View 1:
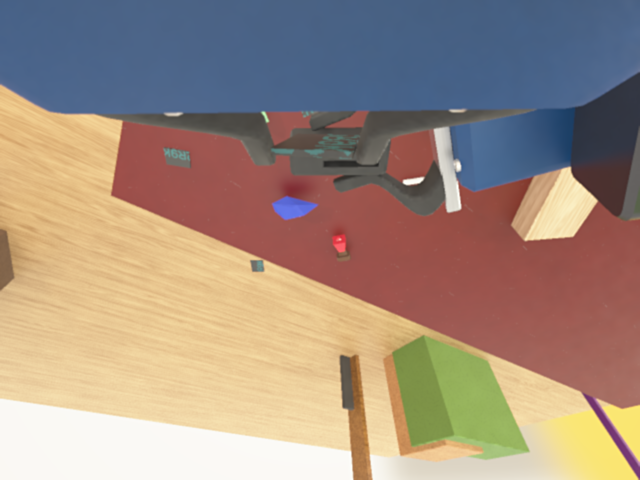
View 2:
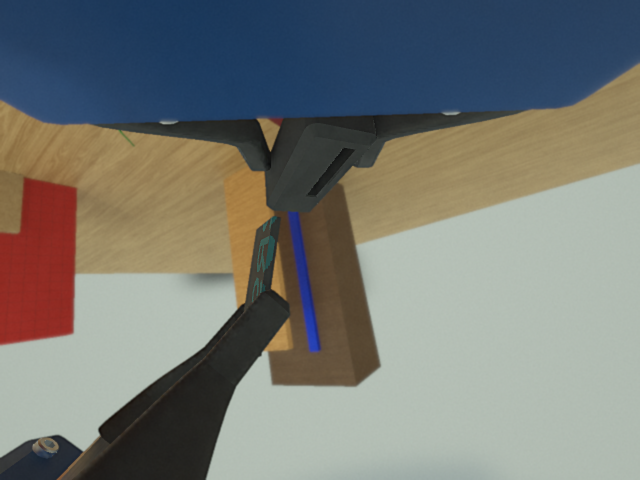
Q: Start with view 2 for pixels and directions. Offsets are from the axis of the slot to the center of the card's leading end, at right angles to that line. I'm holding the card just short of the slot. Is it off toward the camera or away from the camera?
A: It's off away from the camera.
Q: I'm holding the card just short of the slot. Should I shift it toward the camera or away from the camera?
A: I should shift it toward the camera.
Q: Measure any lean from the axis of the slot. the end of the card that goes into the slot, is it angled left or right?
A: right
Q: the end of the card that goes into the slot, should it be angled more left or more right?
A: left
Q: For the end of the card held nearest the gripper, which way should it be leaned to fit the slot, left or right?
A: right
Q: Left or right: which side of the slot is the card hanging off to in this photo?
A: left
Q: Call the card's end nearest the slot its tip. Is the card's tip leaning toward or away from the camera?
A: It's leaning toward the camera.
